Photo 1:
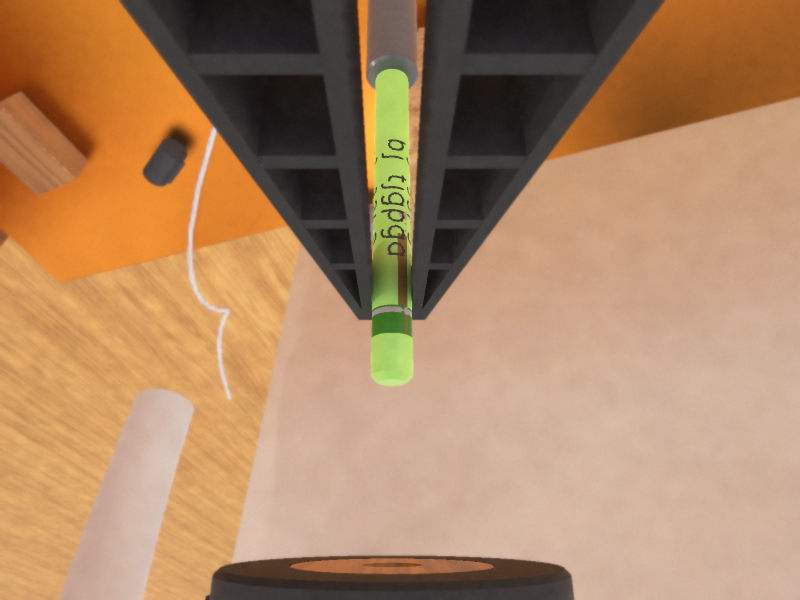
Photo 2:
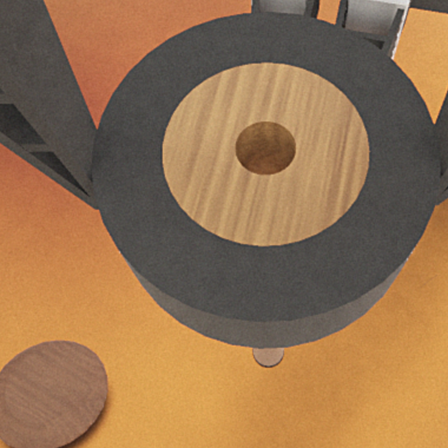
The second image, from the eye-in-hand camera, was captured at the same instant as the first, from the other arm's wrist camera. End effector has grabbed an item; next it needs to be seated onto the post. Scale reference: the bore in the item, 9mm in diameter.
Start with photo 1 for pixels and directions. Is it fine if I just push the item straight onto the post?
Yes. It's lined up and straight, so push it straight on.
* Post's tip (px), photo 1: [391, 382]
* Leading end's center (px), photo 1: [391, 564]
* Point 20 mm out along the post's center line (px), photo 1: [391, 509]
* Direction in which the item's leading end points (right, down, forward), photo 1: [0.00, -0.92, 0.40]
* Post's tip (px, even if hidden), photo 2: [267, 251]
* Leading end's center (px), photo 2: [266, 200]
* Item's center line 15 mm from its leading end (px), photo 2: [265, 161]
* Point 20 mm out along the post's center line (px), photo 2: [266, 216]
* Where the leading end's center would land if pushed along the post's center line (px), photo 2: [267, 251]
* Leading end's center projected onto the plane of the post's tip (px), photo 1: [391, 382]
